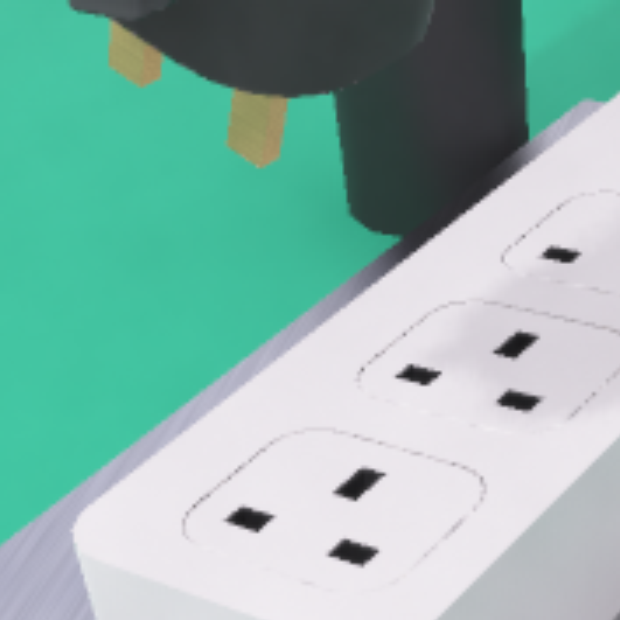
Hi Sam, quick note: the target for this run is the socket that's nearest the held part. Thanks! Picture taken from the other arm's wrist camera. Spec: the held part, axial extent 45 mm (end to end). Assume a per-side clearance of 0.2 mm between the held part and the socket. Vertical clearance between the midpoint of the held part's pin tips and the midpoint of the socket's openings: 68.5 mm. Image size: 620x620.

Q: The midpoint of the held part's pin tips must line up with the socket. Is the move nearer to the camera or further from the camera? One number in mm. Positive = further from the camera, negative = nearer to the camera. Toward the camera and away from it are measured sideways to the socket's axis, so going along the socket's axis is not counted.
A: -4

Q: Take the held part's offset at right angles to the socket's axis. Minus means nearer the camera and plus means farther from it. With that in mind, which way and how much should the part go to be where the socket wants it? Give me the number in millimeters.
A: -4 mm

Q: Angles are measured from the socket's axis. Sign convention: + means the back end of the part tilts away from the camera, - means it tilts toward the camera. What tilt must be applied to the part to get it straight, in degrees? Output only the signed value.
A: +14

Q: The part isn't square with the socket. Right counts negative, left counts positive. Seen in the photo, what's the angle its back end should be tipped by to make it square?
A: 16°

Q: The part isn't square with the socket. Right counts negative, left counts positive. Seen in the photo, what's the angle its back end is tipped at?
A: -16°

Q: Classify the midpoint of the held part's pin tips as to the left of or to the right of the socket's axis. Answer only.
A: left

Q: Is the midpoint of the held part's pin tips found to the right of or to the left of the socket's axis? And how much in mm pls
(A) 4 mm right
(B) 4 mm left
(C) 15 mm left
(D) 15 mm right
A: B
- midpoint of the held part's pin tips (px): [236, 90]
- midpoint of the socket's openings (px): [333, 505]
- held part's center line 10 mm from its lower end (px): [245, 24]
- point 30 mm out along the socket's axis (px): [308, 345]
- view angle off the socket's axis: 57°
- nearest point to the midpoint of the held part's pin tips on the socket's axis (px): [269, 96]
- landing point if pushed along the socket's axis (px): [305, 496]
